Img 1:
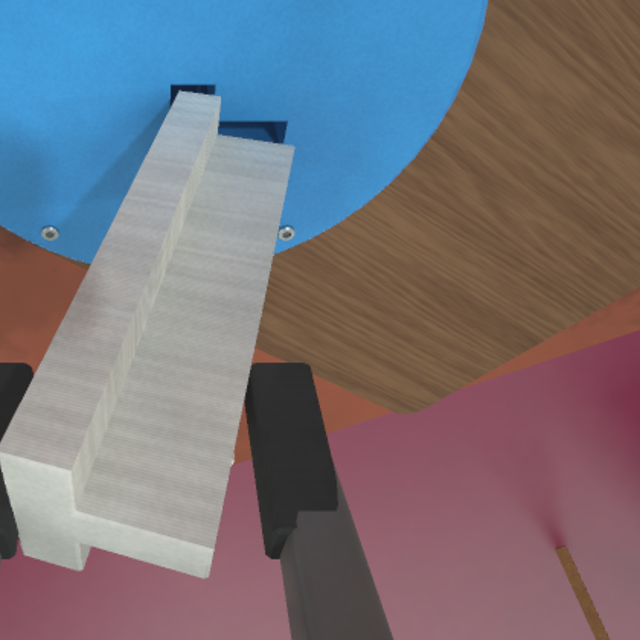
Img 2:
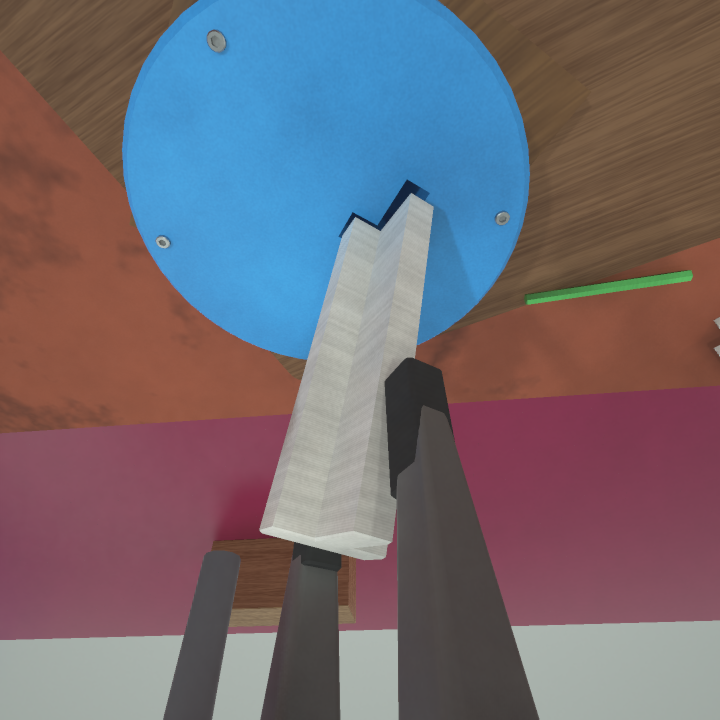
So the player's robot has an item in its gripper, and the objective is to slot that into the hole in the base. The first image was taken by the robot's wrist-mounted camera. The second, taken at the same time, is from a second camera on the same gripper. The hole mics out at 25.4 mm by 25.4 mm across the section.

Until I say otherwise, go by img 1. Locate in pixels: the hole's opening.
[226, 137]
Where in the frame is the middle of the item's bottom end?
[233, 151]
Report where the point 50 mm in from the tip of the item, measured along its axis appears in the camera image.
[180, 313]
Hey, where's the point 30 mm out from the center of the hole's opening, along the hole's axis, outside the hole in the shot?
[242, 227]
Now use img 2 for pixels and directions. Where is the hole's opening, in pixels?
[394, 222]
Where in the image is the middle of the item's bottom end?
[398, 227]
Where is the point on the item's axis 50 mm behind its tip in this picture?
[371, 371]
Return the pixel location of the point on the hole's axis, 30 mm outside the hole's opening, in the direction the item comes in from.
[401, 278]
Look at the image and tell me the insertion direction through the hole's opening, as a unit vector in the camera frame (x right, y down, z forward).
[0.00, -0.71, 0.71]
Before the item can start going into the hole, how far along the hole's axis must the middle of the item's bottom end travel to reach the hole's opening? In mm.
5.0 mm
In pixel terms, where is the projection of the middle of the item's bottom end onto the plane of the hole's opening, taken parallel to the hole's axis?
[396, 219]
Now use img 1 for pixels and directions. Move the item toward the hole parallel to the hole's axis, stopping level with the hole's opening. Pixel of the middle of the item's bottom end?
[231, 138]
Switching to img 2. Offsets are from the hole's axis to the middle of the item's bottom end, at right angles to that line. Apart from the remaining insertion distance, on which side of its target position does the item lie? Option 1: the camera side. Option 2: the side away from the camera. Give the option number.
1
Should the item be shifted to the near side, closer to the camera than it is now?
No
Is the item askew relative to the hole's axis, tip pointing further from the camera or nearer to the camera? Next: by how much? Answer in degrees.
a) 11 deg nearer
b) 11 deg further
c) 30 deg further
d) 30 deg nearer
a
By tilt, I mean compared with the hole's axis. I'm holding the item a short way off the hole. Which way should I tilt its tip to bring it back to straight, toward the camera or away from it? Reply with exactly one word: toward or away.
away
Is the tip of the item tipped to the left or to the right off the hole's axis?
Right
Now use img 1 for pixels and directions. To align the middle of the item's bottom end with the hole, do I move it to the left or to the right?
Left
